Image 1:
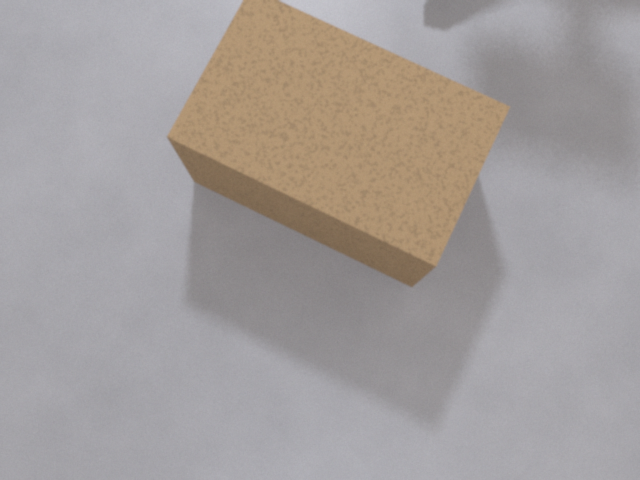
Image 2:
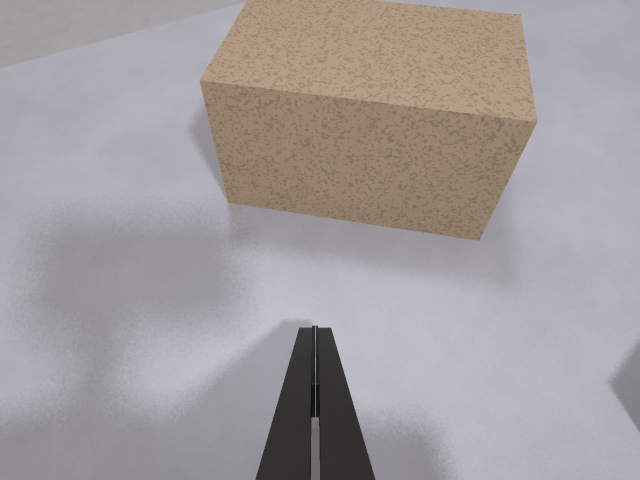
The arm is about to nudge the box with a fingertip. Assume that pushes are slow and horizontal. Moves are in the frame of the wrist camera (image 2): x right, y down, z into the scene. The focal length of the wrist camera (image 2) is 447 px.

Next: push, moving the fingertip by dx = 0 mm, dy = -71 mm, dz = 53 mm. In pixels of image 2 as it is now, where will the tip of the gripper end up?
(315, 149)

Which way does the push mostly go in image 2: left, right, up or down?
up

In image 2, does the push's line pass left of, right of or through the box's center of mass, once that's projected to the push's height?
Left of it

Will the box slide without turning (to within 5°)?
No
